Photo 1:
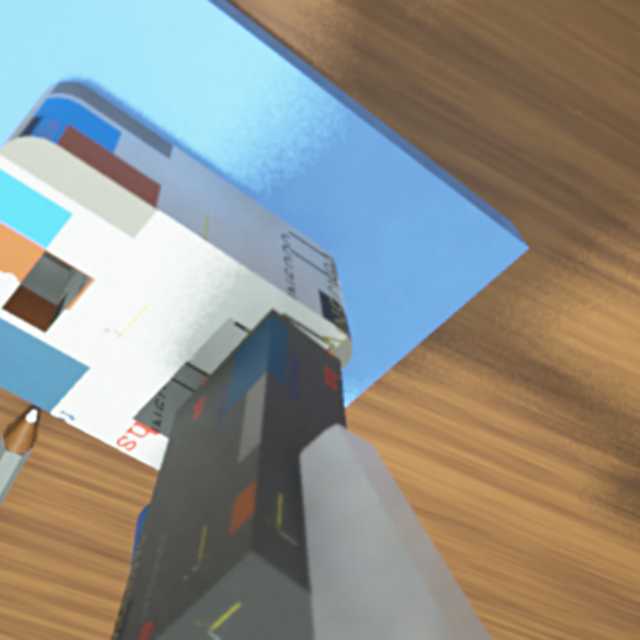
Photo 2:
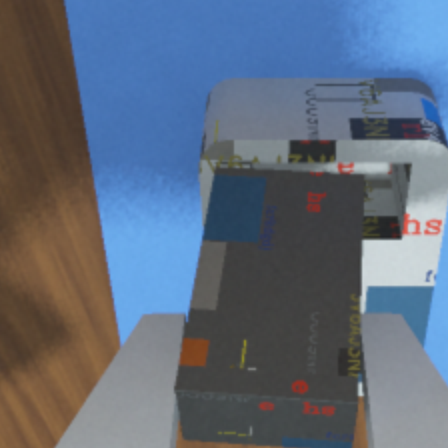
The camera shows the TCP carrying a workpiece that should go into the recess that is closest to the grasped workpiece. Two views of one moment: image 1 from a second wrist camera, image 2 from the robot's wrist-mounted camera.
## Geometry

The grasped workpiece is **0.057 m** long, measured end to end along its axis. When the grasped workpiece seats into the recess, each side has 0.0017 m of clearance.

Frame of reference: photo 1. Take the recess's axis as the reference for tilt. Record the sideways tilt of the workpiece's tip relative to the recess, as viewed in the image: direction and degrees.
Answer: Right, 5°
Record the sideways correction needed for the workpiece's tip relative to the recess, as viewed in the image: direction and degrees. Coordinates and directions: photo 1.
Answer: Left, 5°
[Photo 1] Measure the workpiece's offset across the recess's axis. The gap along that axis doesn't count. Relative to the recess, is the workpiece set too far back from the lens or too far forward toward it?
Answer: Too far forward toward the lens, 5.3 mm.
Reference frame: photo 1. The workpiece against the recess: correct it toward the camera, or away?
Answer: away
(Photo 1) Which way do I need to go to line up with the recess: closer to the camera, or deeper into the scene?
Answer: Deeper into the scene.
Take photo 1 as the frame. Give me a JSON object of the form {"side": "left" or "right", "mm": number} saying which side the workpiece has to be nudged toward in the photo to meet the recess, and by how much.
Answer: {"side": "left", "mm": 8.0}
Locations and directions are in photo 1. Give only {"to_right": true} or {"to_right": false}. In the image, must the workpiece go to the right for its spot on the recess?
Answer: {"to_right": false}
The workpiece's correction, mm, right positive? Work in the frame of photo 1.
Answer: -8.0 mm
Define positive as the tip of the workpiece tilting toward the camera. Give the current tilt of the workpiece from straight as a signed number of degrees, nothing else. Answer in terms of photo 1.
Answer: -10
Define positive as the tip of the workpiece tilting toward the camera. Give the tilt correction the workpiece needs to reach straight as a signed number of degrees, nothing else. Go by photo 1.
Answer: 10
